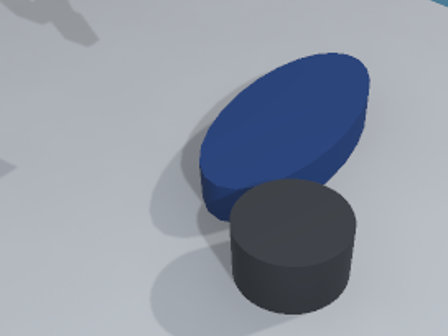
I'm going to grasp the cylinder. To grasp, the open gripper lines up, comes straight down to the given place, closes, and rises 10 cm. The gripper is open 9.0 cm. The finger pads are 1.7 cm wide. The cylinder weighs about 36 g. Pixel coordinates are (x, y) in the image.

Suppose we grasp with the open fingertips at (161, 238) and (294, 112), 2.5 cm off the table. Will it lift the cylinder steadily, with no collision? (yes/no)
no
